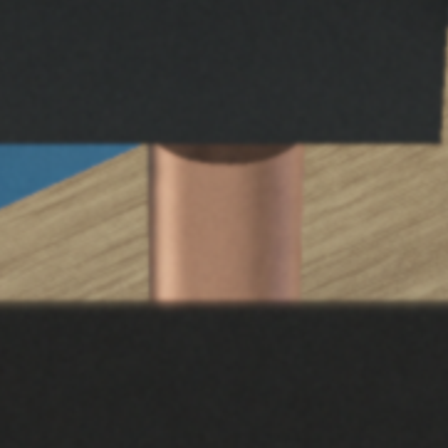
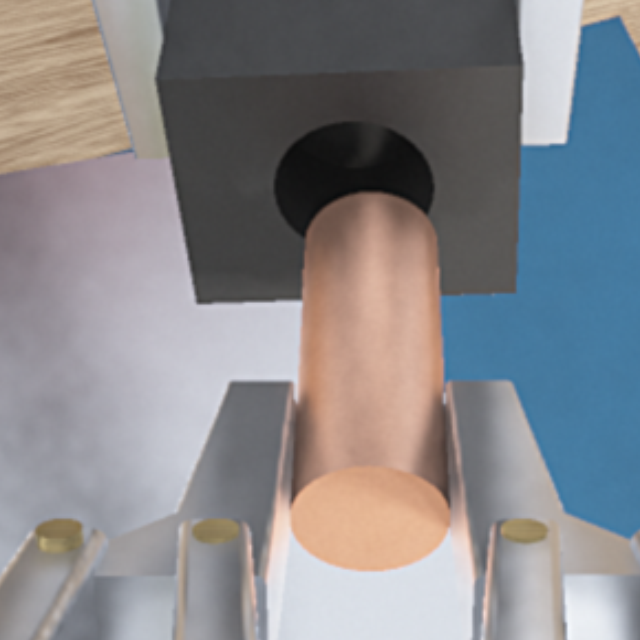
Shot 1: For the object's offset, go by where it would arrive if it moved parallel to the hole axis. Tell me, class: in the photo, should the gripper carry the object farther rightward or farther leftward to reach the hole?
It should carry it farther leftward.
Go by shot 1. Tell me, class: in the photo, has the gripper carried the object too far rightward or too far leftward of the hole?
It has carried it too far rightward.
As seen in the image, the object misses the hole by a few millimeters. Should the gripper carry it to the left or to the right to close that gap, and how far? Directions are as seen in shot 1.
To the left, 2 mm
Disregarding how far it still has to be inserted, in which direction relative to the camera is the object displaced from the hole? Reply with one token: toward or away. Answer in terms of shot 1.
away
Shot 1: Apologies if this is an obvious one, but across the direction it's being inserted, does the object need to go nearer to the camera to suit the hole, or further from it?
nearer
